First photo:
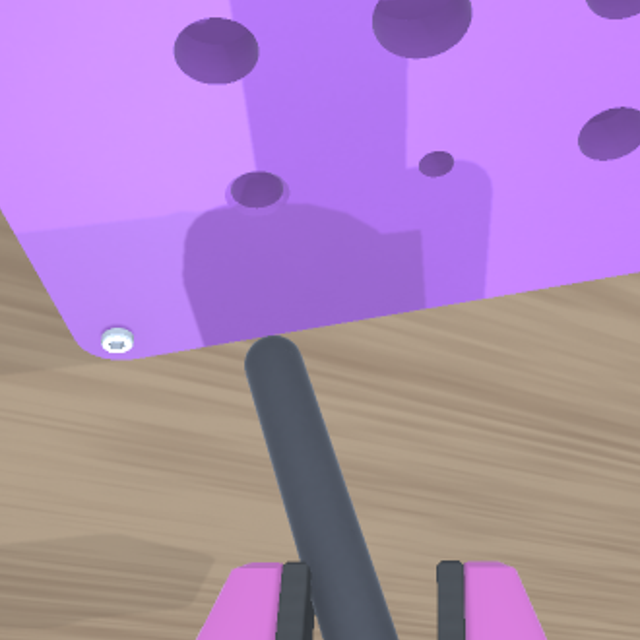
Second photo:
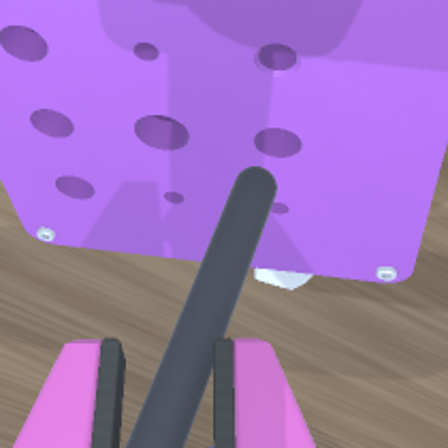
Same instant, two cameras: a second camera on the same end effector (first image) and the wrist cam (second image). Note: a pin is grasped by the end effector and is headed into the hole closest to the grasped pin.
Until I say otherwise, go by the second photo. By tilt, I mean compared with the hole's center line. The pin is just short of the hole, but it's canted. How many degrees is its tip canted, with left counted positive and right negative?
-11°
